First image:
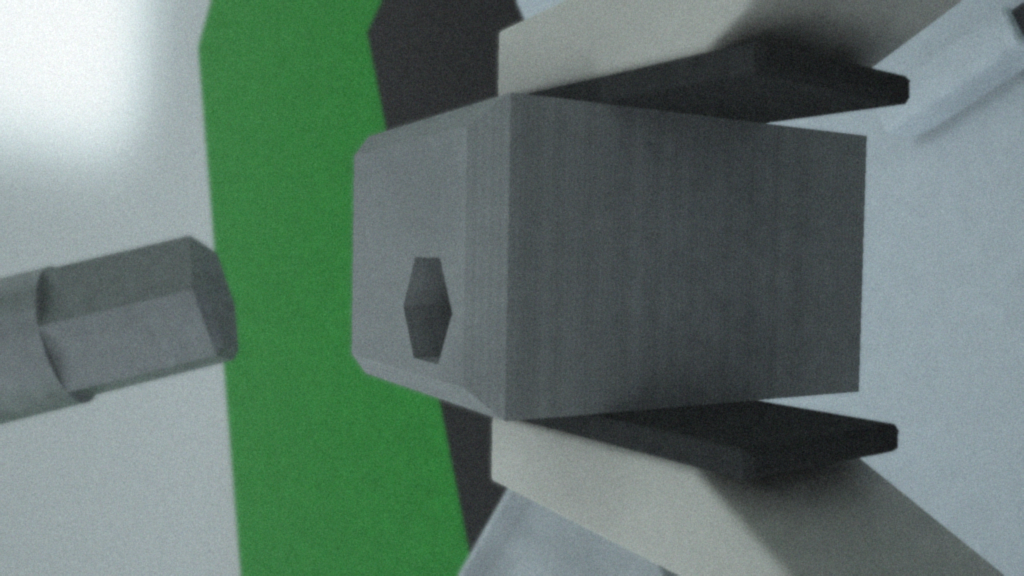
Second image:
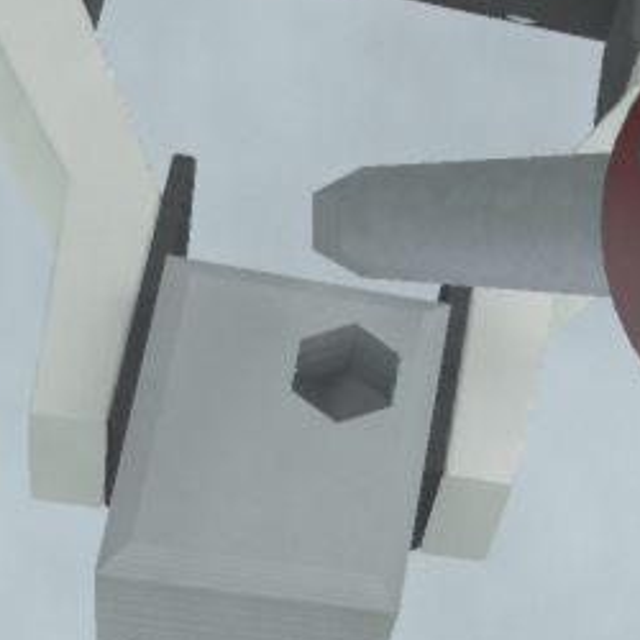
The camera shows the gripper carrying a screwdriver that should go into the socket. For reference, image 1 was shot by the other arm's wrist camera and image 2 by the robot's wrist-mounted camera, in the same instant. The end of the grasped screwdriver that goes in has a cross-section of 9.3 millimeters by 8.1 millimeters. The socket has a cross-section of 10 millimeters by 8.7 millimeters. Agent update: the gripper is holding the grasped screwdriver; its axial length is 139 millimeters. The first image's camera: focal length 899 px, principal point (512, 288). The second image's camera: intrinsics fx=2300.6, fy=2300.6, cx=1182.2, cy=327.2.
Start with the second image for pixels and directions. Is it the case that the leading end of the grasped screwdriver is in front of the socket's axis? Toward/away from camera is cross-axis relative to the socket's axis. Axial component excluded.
no
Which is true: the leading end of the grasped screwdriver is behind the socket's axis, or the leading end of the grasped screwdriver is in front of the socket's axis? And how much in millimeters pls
6.3 mm behind
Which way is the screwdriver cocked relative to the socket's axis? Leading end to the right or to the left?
left
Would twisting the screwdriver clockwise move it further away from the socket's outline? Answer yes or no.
No
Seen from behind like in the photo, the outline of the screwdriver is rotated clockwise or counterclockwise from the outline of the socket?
counterclockwise
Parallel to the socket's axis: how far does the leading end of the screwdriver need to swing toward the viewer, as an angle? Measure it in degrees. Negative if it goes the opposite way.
22.8
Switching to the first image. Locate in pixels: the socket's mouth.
(426, 309)
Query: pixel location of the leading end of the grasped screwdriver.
(220, 297)
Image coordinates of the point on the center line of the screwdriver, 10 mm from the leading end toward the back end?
(70, 334)
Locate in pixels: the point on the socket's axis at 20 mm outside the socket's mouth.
(172, 312)
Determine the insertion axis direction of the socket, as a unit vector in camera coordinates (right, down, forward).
[0.87, 0.00, 0.49]
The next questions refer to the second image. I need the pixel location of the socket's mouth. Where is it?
(346, 372)
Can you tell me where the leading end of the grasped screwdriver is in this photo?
(359, 222)
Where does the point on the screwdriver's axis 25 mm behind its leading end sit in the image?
(454, 223)
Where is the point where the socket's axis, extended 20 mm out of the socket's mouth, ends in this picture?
(366, 281)
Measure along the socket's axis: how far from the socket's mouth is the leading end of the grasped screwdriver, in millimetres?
17.9 mm
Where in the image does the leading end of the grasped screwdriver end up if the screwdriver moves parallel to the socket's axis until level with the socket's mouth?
(342, 307)
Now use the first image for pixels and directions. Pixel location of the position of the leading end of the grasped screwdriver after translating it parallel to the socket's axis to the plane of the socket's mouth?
(459, 296)
